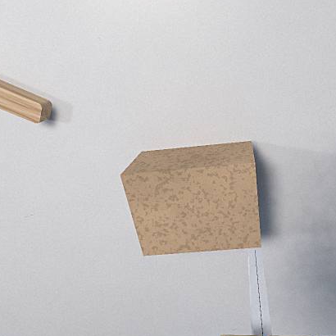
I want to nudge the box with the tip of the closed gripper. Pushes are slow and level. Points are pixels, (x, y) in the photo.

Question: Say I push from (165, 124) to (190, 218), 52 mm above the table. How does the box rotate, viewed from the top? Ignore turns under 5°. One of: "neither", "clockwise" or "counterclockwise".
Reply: counterclockwise
